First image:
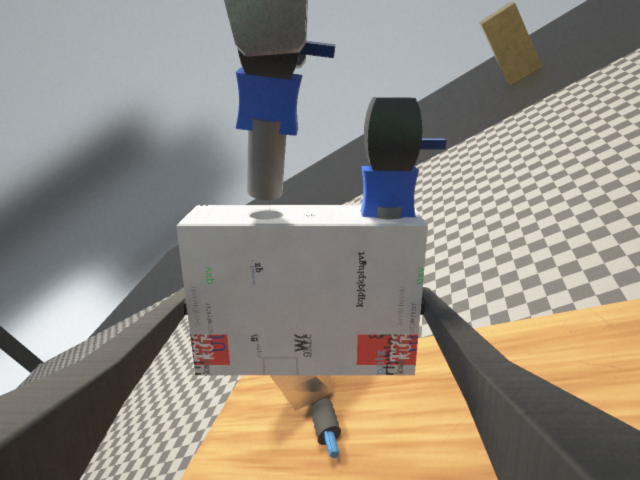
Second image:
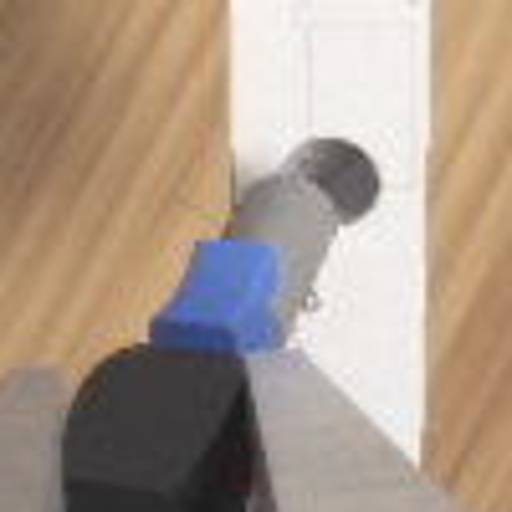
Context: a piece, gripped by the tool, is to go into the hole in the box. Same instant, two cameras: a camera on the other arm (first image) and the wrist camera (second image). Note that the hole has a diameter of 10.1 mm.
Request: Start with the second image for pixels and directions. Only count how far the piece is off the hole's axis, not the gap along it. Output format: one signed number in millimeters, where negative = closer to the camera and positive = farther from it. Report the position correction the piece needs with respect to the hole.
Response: -1
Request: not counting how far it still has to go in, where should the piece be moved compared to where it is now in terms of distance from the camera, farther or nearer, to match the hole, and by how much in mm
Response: nearer, 1 mm
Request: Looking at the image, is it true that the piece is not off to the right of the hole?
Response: Yes
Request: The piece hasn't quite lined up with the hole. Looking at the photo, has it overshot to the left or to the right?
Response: It has overshot to the left.
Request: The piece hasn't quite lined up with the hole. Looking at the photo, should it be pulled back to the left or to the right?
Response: It should be pulled back to the right.
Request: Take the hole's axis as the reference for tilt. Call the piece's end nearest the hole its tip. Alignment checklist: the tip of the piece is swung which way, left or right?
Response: right
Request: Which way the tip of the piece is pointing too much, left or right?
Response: It points too much to the right.
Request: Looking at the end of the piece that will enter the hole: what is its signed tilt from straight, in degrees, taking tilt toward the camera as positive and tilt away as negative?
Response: 8°
